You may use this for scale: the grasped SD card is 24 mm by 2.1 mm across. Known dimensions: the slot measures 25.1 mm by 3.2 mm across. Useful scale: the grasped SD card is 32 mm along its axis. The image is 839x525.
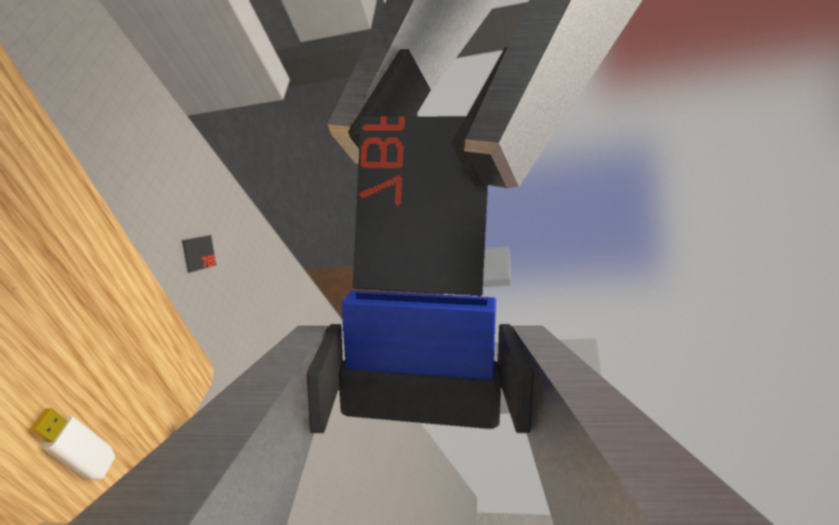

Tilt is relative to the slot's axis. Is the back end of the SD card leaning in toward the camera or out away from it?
away
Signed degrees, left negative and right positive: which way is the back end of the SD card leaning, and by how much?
+4°
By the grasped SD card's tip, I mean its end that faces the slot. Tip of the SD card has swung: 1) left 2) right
1
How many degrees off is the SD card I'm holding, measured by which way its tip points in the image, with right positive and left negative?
-4°
